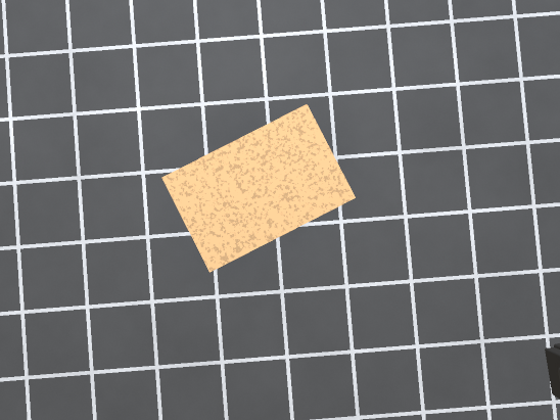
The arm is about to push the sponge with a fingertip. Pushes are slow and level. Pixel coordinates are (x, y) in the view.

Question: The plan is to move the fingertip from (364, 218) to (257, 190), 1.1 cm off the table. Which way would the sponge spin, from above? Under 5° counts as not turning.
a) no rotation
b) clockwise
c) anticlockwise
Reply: c
